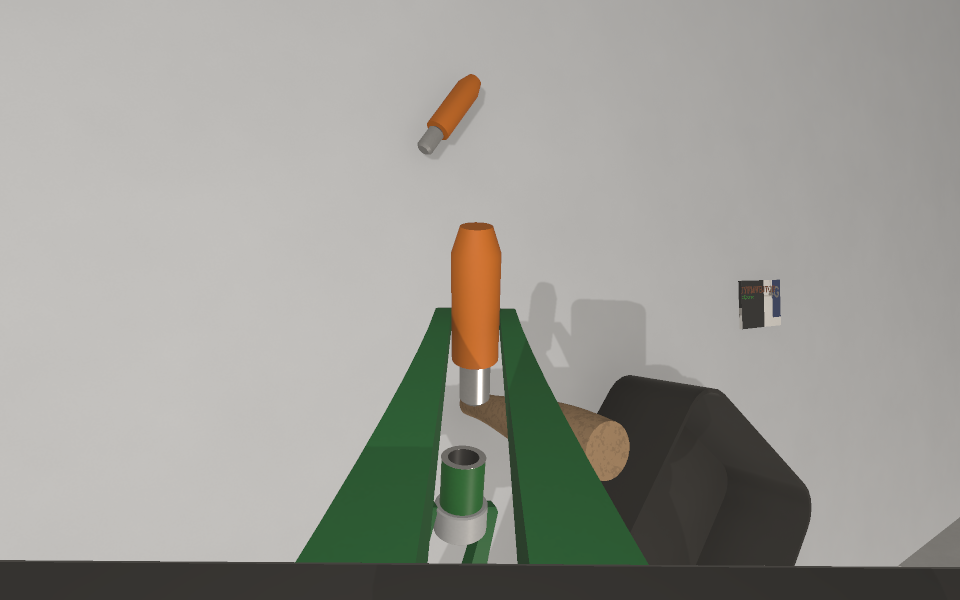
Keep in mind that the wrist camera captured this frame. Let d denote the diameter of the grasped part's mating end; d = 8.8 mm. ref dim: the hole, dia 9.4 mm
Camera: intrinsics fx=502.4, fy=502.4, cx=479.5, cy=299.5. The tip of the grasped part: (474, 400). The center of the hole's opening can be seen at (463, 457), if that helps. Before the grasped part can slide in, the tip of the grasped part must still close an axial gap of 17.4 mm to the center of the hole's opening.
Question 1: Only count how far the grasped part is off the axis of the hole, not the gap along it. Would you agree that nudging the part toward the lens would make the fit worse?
No

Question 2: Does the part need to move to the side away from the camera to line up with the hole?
No

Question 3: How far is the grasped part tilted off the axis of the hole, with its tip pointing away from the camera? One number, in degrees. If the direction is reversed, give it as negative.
10

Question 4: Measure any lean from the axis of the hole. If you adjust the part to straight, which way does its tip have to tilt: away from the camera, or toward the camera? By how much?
Toward the camera, 10 degrees

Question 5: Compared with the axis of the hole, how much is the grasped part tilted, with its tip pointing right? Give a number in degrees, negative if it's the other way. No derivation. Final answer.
2

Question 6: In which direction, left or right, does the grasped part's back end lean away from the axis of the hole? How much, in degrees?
Left, 2°
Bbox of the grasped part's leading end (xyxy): [463, 394, 484, 406]
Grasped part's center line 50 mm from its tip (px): (476, 233)
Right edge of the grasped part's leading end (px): (485, 400)
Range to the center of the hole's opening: 15.6 cm
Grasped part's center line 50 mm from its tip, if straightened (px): (484, 228)
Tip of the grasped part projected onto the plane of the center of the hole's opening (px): (471, 454)
